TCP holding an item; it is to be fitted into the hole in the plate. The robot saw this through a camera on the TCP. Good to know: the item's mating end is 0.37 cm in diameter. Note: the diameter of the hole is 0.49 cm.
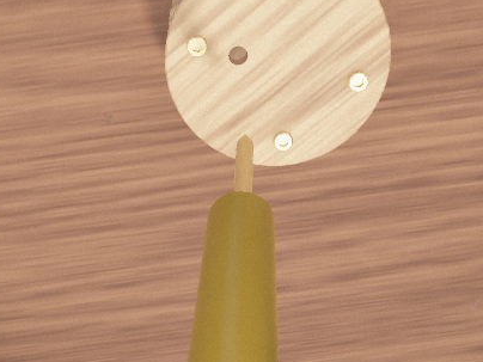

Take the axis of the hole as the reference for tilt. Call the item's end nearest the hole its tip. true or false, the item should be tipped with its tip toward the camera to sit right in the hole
true
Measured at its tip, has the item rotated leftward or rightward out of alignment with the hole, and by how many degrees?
Rightward, 4°
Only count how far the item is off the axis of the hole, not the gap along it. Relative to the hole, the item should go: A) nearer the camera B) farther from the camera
A
